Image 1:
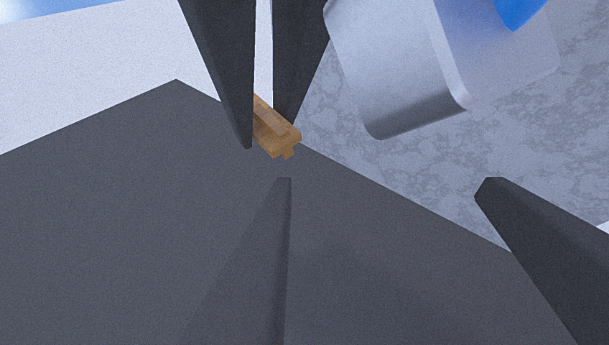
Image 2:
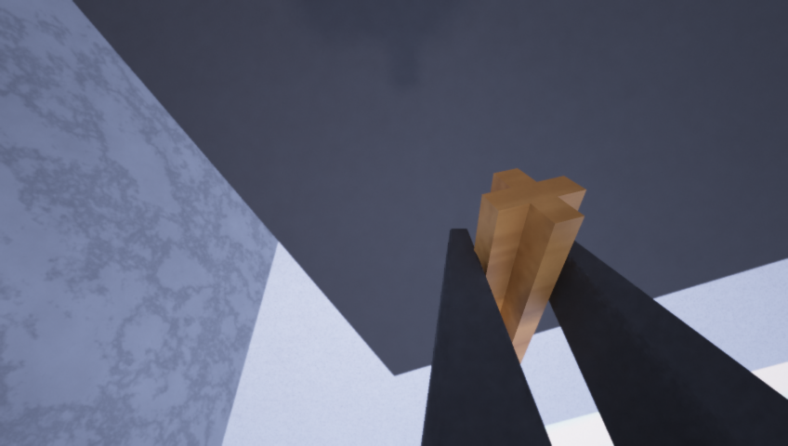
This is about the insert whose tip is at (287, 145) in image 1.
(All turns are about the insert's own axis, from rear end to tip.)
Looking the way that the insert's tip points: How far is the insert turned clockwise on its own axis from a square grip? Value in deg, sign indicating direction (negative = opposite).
16
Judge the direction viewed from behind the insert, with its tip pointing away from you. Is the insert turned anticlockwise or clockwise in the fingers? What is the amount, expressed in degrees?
Clockwise, 16°
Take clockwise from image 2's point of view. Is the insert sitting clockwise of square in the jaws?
No
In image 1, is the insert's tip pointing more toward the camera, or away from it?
Toward
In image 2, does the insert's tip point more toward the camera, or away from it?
Toward
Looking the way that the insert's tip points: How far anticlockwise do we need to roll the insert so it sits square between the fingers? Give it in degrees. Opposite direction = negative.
16
